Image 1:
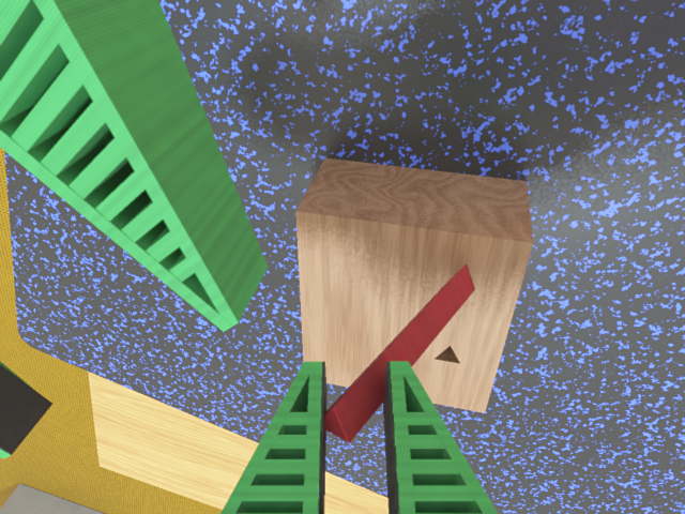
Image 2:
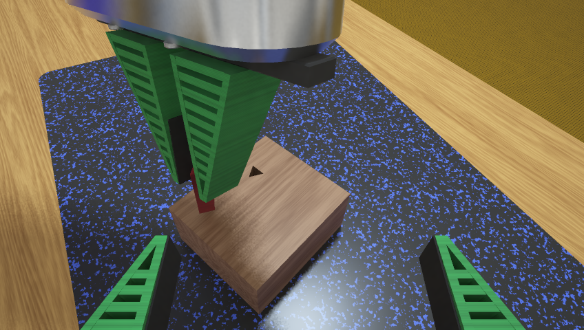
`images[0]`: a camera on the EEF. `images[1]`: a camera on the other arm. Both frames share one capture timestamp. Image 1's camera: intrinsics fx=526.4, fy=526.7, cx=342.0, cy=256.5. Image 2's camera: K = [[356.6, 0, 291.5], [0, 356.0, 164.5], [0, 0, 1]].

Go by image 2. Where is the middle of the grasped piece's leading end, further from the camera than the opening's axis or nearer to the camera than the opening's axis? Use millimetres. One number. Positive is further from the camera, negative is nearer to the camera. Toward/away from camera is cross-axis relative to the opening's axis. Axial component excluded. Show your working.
Image 2: tip at (206, 207), opening at (255, 172)
Image 1: tip at (463, 277), opening at (448, 356)
Let g be the gap along the axis, d the offset away from image 2's camera, and s the offset to the right in image 2
s ≈ -33.1 mm
In image 2 it looks -19.4 mm out along the axis: 0.63 g + 0.78 d + 0.09 s = -19.4
In image 1 it looks 2.7 mm across the axis (right is positive): 0.77 d - 0.64 s = 2.7
Solving: g = 3.7 mm, d = -24.0 mm
Final answer: -24.0

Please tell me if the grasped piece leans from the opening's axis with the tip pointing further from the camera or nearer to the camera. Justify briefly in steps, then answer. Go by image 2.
Tip at (206, 207)
10 mm back along its center line: (205, 204)
If it were straight, that would be at (203, 198)
The difference has a component of 5.3 px nearer to the camera
At about 1.43 px/mm, that's 5.3 / 1.43 = 3.7 mm
Its rear end leans asin(3.7 / 10) = 22° that way, so its tip points further from the camera
Final answer: further

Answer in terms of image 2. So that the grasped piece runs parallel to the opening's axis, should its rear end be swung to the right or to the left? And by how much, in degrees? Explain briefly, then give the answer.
Tip at (206, 207)
10 mm back along its center line: (205, 204)
If it were straight, that would be at (203, 198)
The difference has a component of 1.3 px to the right
At about 1.8 px/mm, that's 1.3 / 1.8 = 0.7 mm
Its rear end leans asin(0.7 / 10) = 4° that way, so its tip points to the left
Final answer: left, 4°

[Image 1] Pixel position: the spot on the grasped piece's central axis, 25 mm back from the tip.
(432, 312)

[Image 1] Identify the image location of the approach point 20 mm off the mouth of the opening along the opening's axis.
(444, 399)

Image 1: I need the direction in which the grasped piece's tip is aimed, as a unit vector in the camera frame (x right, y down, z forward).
[0.54, -0.38, 0.75]

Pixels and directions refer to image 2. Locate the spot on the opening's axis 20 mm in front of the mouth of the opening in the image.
(253, 151)

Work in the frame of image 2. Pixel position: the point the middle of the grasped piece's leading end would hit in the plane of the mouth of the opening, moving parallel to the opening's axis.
(207, 210)

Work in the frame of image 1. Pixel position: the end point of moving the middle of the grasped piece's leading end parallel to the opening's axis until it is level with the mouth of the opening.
(464, 271)

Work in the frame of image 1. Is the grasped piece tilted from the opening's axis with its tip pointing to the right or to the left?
right

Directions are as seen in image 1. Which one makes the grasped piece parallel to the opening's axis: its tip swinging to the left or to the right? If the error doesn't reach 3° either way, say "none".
left
